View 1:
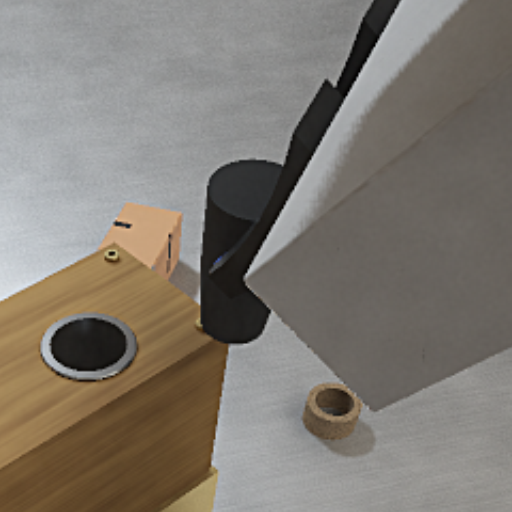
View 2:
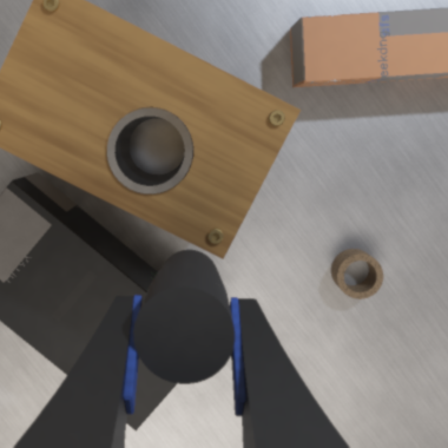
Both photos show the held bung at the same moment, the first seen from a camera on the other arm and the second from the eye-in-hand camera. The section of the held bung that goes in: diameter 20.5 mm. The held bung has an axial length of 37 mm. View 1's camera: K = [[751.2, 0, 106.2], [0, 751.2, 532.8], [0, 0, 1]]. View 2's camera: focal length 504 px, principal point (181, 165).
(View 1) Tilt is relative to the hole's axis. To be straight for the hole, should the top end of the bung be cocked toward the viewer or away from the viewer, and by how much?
Away from the viewer, 2.5°
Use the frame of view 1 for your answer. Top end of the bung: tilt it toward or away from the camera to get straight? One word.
away
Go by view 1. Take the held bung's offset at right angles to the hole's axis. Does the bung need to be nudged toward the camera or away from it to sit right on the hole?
Away from it
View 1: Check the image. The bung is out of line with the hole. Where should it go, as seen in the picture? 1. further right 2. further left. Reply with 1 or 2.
2
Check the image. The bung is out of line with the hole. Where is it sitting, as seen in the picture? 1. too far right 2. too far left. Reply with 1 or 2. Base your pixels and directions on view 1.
1
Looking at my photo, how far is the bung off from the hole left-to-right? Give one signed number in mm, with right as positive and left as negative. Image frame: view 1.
+38 mm
